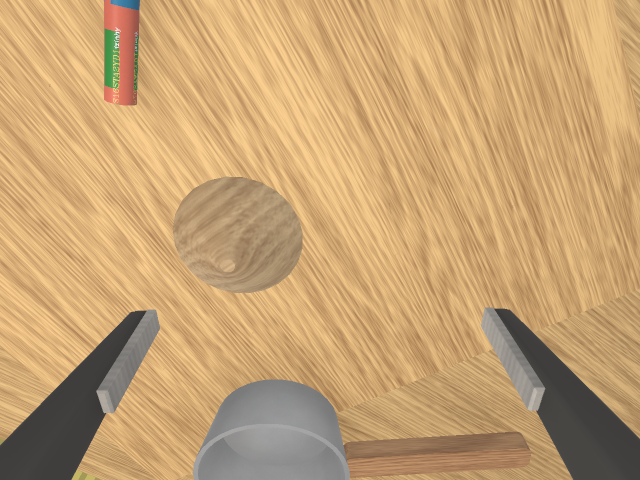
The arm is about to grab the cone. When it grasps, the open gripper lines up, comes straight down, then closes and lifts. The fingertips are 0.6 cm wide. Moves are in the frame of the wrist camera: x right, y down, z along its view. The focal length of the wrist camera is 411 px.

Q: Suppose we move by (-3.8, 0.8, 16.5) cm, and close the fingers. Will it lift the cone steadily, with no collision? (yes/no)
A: no
